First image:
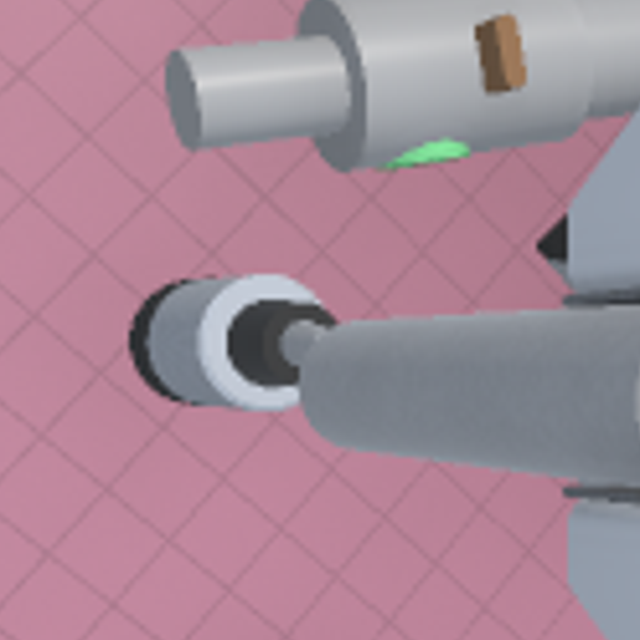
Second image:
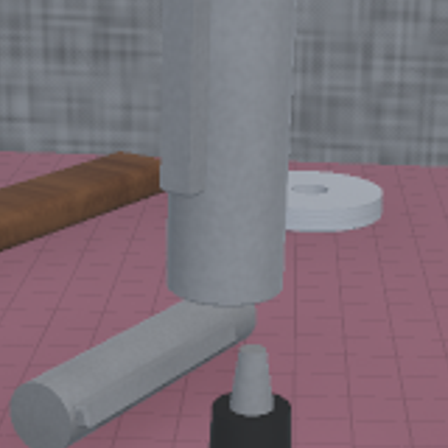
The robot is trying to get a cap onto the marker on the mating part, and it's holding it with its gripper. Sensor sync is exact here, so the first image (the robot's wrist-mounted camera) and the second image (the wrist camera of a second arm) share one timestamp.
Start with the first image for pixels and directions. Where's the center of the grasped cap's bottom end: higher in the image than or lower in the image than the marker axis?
Lower
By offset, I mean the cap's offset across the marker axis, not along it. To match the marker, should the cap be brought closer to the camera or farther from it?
Closer
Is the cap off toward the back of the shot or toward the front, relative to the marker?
Toward the back
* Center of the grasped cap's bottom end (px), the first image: (360, 385)
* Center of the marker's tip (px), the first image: (328, 344)
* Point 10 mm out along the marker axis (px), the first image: (370, 345)
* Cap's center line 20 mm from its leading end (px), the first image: (457, 389)
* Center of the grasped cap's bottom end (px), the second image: (224, 287)
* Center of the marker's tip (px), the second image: (252, 349)
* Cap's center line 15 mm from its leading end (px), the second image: (229, 141)
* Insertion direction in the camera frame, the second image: [-0.04, 0.94, 0.34]
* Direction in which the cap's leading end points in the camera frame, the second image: [-0.06, 0.94, 0.35]
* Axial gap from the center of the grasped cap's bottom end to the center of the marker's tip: 5.7 mm
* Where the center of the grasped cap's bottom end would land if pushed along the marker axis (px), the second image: (223, 340)
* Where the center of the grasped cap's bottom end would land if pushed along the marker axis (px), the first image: (336, 383)
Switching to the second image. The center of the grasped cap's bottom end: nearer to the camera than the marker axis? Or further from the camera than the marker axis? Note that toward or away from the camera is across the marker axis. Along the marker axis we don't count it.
Further
